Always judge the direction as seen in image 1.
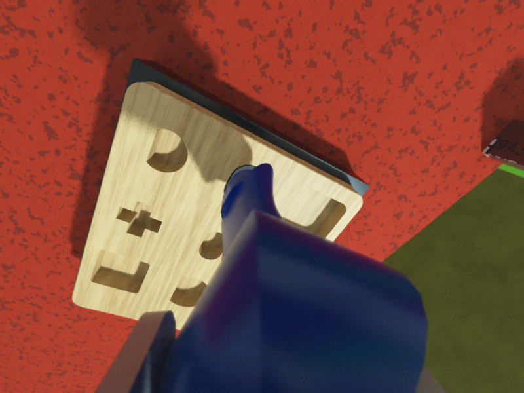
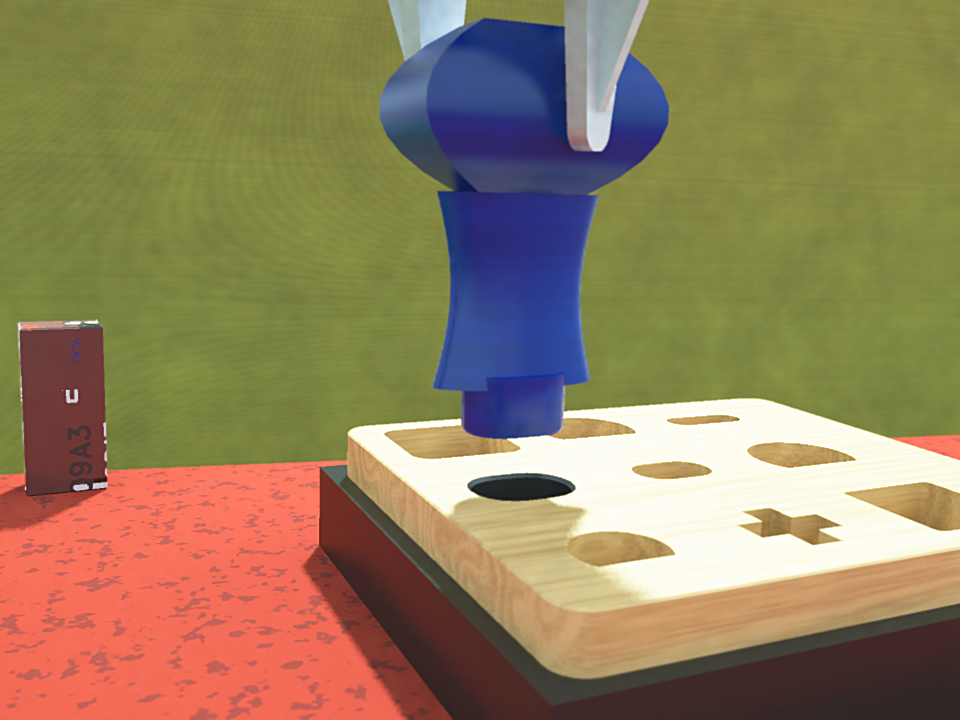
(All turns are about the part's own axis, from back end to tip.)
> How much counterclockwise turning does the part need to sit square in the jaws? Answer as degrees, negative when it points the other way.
30.3
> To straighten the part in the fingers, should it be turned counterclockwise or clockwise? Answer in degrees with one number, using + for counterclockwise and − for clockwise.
30.3
